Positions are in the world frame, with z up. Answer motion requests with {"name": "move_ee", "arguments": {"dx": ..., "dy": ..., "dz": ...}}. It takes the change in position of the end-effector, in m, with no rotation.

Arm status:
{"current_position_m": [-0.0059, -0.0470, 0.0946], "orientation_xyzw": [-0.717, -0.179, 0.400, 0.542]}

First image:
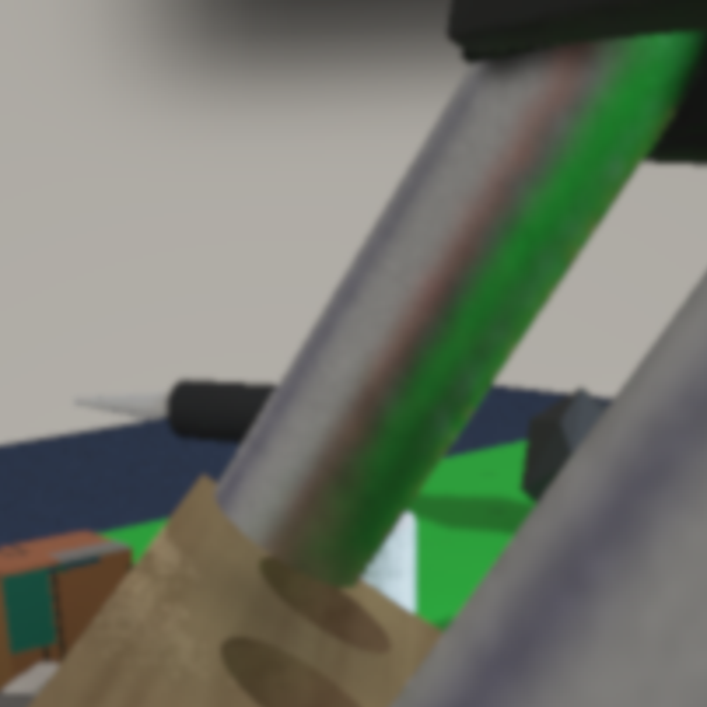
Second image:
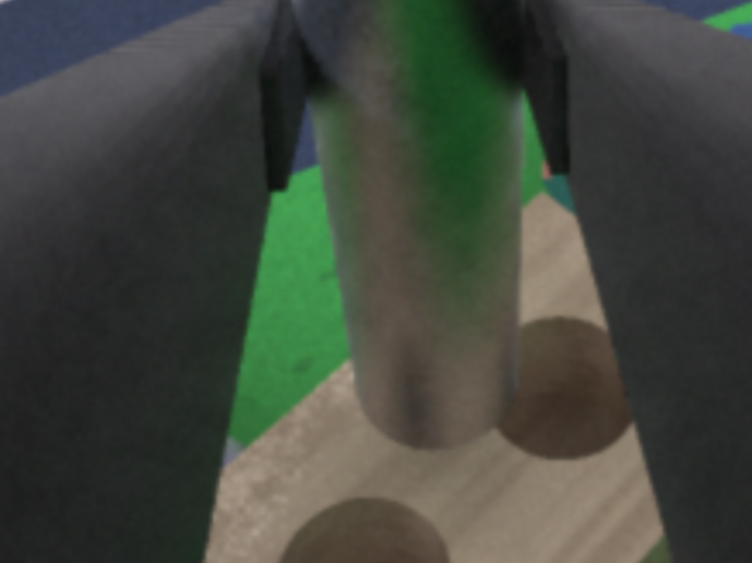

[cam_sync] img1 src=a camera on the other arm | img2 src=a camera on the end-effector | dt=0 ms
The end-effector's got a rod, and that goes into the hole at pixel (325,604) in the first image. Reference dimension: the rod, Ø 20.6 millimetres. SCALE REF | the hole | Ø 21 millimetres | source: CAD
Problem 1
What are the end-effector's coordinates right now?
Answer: [-0.0059, -0.0470, 0.0946]
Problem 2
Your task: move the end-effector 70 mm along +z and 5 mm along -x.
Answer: {"name": "move_ee", "arguments": {"dx": -0.0050, "dy": 0.0000, "dz": 0.0700}}
